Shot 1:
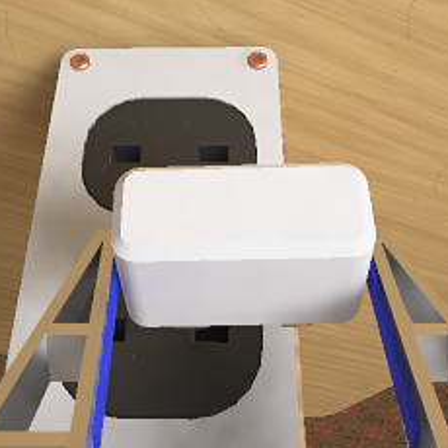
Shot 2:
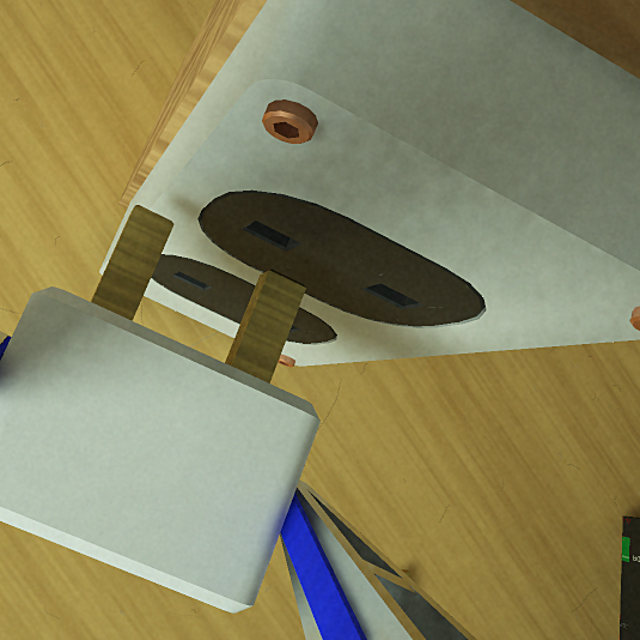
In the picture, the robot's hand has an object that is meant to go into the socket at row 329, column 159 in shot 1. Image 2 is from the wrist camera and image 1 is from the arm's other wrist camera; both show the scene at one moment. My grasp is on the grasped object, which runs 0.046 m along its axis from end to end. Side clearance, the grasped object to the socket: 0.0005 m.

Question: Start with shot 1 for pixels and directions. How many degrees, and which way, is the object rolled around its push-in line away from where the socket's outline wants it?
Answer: 1.5° counterclockwise.
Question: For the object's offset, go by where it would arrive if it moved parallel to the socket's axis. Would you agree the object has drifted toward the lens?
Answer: Yes
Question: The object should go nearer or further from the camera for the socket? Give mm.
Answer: Further, 2.0 mm.
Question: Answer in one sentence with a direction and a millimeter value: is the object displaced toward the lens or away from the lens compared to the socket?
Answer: It is displaced 2.0 mm toward the lens.
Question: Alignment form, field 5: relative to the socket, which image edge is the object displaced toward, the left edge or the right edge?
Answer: Right edge
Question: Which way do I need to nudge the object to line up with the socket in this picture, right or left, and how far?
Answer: Left, 17.6 mm
